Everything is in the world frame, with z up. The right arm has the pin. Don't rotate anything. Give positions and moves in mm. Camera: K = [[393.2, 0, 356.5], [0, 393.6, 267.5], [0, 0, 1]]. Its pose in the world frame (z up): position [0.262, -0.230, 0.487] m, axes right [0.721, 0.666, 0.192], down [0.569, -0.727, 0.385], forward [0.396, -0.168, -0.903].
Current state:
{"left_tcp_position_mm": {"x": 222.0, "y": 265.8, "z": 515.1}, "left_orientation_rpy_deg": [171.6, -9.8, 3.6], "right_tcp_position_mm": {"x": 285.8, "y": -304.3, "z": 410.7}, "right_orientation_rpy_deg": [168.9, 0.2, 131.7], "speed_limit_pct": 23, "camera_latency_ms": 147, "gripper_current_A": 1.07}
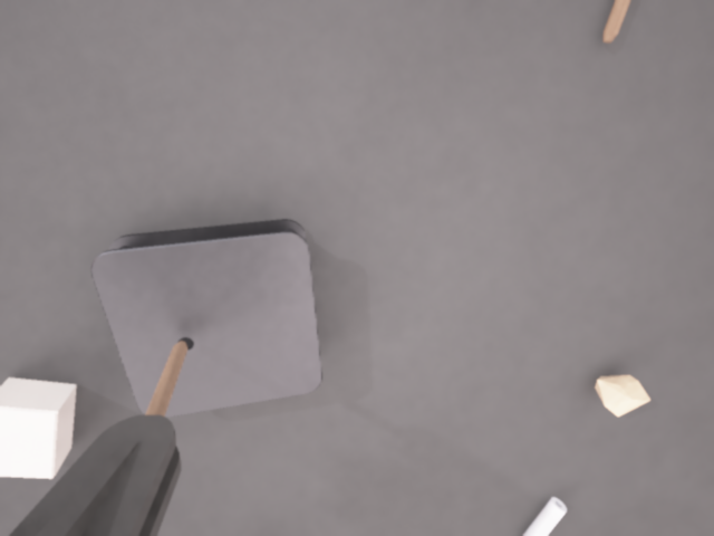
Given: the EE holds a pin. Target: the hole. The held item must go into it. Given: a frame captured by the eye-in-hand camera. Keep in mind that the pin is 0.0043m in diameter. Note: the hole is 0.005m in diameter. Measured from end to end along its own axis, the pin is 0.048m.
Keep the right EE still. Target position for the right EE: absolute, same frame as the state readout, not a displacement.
{"x": 285.8, "y": -304.3, "z": 410.7}

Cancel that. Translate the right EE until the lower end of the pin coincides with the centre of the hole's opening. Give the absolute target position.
{"x": 287.3, "y": -305.7, "z": 407.2}
